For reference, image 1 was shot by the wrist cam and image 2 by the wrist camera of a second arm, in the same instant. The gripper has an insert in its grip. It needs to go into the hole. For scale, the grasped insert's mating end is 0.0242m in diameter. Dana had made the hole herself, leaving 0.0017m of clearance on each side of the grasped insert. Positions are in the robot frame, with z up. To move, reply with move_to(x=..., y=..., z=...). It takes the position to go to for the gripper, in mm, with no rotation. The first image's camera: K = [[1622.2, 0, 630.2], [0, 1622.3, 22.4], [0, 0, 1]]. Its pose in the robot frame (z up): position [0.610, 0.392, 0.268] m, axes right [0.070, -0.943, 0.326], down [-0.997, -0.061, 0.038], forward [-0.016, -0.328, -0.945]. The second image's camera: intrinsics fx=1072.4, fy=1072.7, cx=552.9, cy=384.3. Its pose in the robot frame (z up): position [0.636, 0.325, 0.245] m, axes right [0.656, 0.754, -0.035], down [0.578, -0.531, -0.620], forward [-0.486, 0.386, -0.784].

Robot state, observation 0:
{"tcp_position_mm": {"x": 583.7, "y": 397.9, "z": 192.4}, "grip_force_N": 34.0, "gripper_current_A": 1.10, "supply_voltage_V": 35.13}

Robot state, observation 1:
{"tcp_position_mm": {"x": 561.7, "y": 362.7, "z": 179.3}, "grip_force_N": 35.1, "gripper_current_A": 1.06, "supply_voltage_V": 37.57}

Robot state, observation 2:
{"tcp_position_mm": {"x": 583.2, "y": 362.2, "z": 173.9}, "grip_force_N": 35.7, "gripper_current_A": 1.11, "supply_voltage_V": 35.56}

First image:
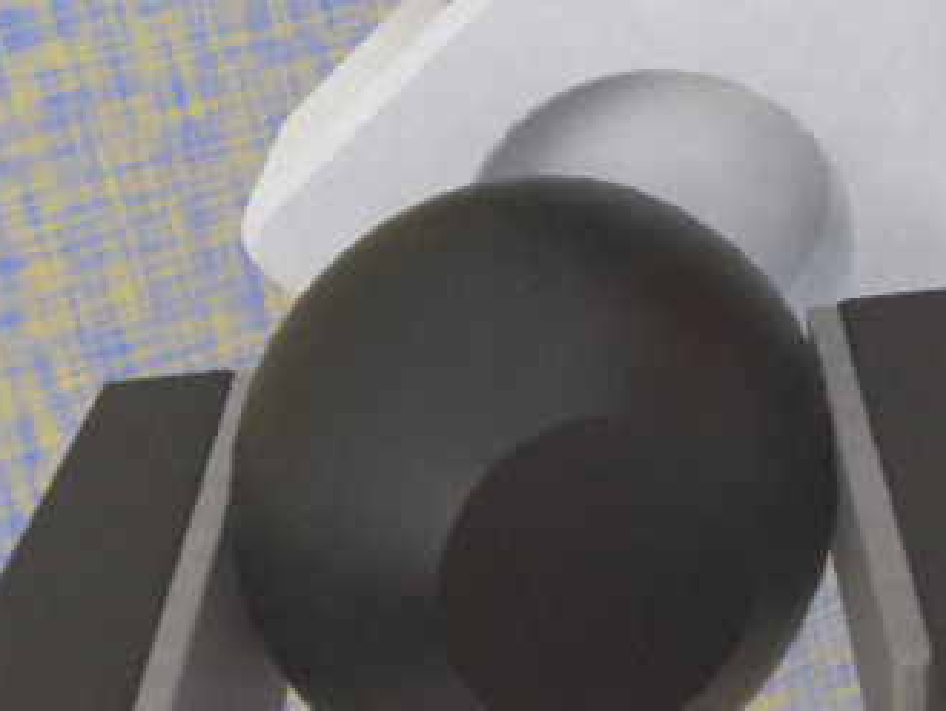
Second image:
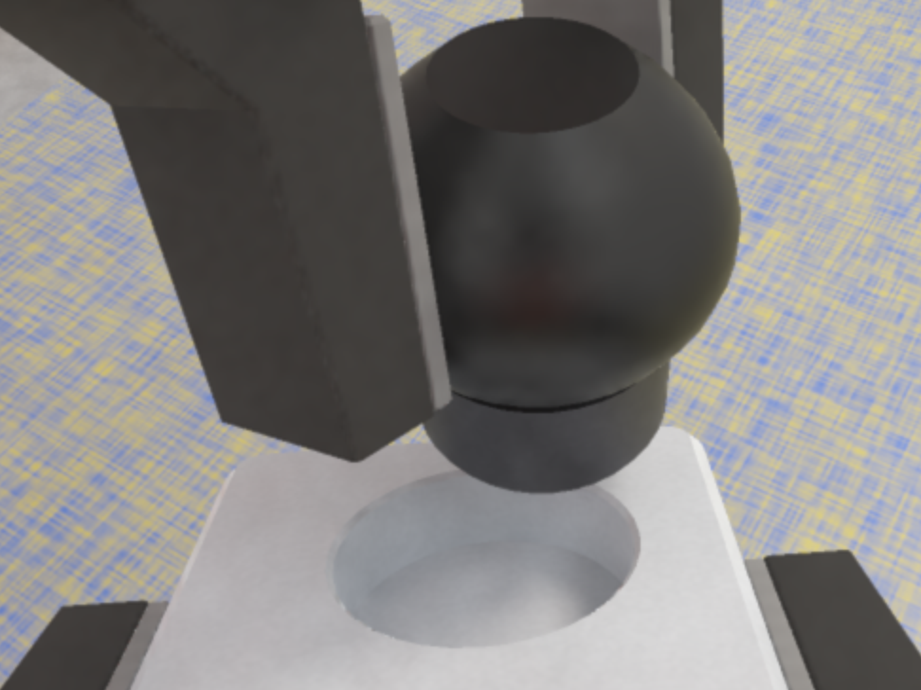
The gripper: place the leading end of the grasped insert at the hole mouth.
move_to(x=590.9, y=348.4, z=171.5)
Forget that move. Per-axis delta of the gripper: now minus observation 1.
{"x": 21.5, "y": -0.5, "z": -5.4}
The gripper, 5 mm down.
move_to(x=583.2, y=362.2, z=168.9)
